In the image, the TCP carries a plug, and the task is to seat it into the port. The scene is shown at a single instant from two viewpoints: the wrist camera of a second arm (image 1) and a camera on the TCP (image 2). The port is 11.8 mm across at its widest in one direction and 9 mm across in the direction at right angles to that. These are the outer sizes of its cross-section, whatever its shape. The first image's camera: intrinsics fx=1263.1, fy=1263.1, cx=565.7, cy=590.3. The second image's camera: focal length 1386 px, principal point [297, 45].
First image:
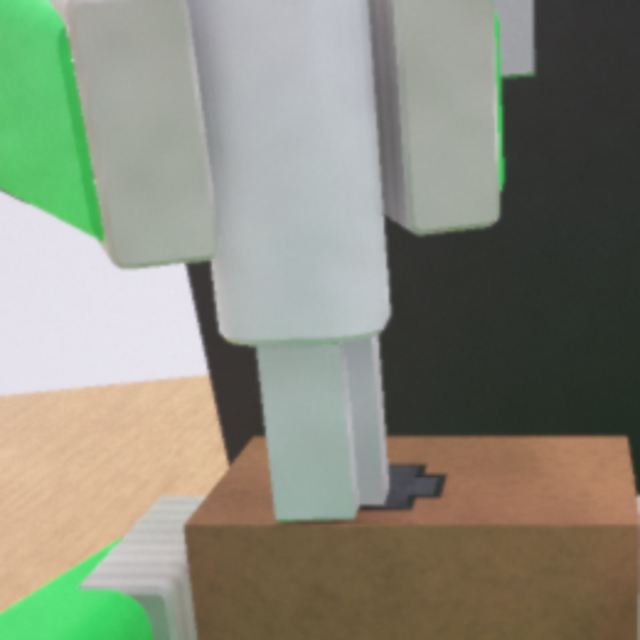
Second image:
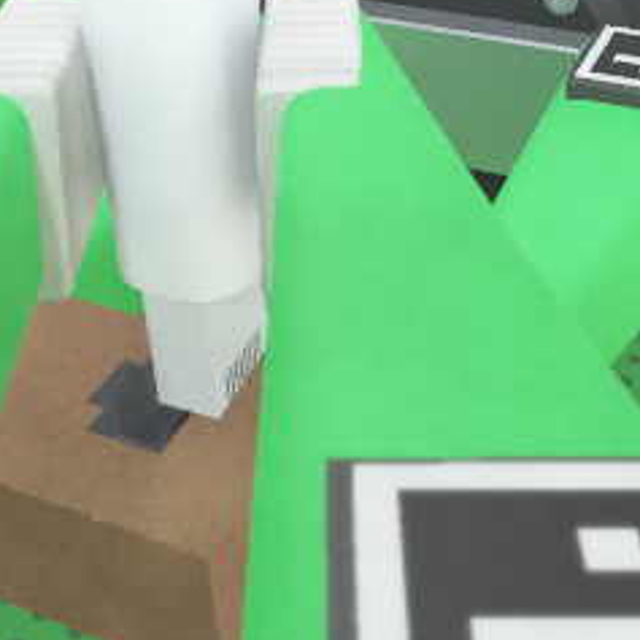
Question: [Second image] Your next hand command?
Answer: Twist the plug 3 degrees clockwise, as seen from its back end. Shift the plug 5.8 mm left and 1.7 mm to the near side. Then slide it straight in.
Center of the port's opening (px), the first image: [374, 486]
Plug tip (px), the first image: [324, 500]
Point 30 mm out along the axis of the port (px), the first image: [352, 139]
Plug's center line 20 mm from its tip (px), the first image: [302, 268]
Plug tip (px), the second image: [215, 373]
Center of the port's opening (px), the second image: [159, 397]
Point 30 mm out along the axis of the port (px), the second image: [120, 138]
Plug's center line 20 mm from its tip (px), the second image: [195, 211]
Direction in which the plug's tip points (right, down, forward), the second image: [0.06, 0.87, 0.48]
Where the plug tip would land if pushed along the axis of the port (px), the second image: [216, 376]
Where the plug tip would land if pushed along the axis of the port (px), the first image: [324, 503]
